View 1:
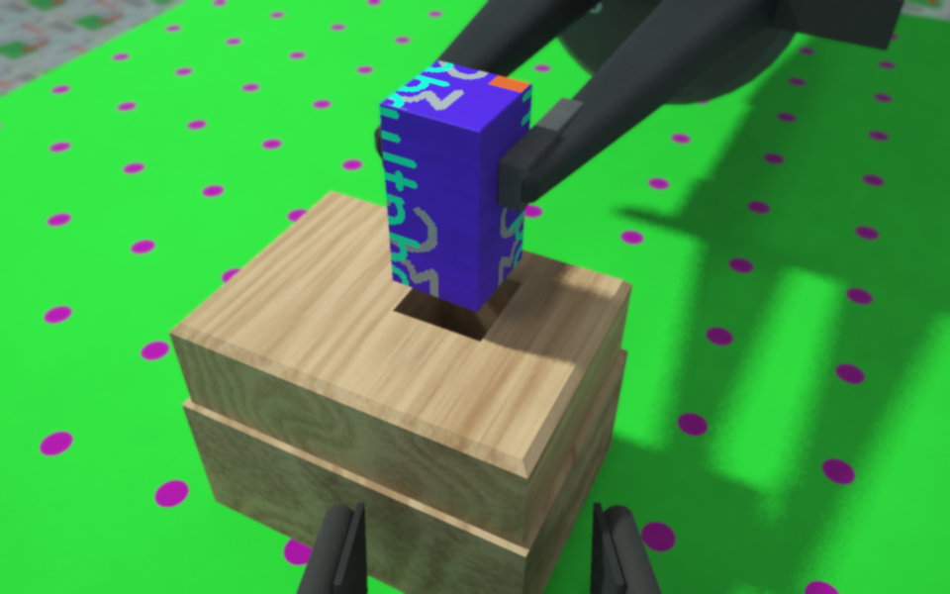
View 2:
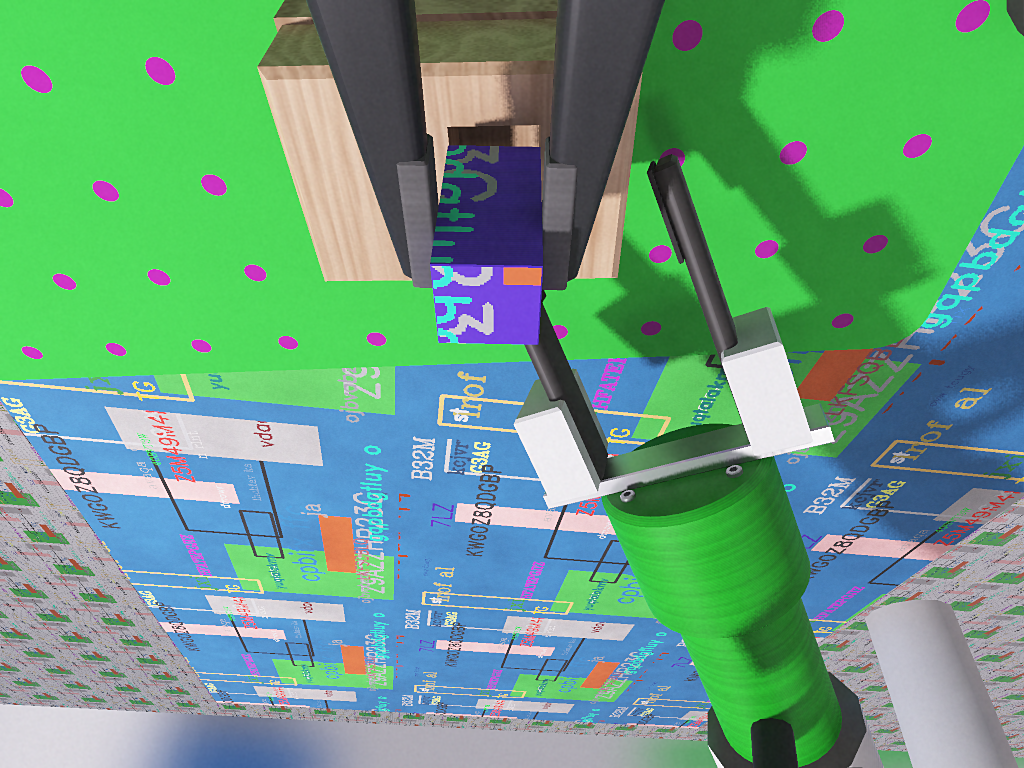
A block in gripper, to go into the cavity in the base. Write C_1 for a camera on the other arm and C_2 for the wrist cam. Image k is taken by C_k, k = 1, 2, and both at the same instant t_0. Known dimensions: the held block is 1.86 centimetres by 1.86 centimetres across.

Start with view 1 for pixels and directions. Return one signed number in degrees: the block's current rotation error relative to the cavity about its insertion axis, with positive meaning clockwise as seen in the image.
2
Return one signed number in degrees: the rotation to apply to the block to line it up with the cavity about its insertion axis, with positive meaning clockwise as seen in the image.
-2
